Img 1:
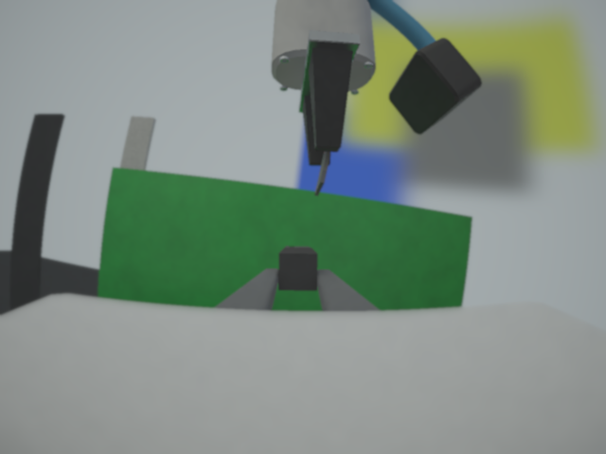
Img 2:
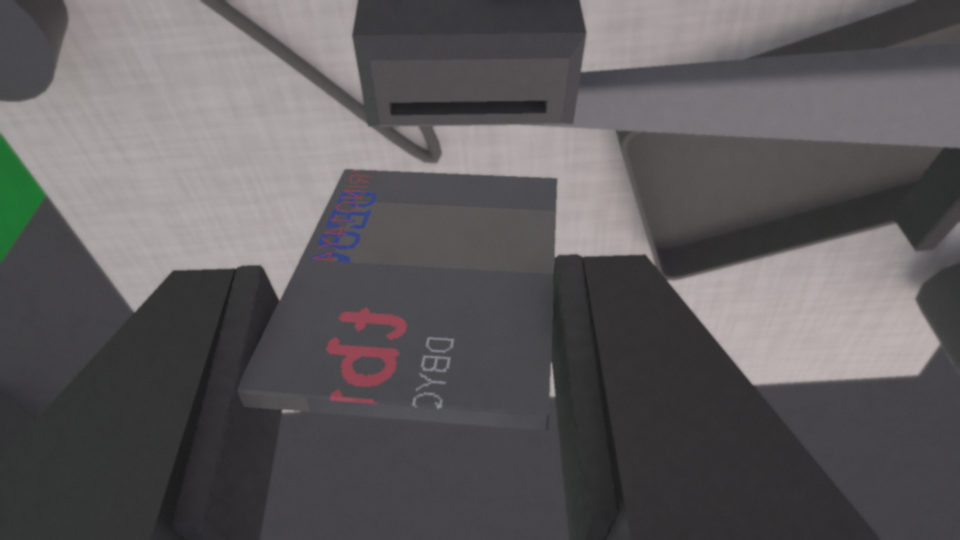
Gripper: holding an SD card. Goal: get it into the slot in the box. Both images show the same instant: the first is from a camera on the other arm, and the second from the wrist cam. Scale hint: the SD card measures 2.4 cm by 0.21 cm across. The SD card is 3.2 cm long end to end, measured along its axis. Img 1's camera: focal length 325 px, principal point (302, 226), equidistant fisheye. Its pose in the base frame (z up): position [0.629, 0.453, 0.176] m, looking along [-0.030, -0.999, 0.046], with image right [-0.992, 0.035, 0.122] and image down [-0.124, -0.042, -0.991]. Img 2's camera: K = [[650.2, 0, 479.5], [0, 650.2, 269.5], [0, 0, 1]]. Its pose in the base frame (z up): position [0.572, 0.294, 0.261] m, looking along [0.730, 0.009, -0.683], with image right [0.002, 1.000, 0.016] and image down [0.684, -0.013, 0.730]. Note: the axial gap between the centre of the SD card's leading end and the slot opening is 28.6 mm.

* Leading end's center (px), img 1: (318, 189)
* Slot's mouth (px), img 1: (291, 246)
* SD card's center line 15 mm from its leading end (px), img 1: (324, 162)
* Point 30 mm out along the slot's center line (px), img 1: (292, 186)
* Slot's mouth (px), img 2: (468, 108)
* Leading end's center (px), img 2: (450, 180)
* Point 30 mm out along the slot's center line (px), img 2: (470, 260)
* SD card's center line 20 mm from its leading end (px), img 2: (418, 302)
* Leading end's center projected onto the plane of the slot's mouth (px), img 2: (451, 33)
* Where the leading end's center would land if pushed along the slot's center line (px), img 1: (318, 247)
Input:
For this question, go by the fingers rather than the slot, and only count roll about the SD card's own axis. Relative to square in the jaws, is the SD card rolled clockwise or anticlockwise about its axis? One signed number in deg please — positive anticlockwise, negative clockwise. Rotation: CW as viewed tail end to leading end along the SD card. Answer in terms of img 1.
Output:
-1
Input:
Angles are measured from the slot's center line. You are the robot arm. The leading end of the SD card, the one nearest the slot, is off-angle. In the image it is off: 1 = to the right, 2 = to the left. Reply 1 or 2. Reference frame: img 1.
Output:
2
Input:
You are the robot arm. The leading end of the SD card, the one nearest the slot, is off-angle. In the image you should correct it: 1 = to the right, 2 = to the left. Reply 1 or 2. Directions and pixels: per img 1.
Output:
1
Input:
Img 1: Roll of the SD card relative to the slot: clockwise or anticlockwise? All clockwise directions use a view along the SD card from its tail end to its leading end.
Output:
Anticlockwise
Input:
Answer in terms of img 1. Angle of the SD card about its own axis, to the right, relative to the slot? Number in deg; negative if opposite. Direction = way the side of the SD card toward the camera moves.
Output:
2
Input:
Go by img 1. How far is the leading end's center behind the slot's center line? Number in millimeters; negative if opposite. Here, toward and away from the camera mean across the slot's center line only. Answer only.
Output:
2.7
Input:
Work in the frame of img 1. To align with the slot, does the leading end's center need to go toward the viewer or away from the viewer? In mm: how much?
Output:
2.7 mm toward
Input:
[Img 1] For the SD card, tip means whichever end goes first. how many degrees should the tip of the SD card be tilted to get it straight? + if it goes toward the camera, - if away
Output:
-8°
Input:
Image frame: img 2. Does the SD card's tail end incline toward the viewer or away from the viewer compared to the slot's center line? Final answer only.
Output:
Toward
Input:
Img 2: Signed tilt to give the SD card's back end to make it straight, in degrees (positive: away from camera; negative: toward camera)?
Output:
+12°
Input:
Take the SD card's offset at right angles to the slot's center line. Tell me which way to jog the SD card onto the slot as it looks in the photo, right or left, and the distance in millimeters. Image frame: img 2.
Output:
Right, 2.4 millimeters
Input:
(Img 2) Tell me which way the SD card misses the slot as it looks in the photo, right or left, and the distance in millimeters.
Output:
Left, 2.4 millimeters
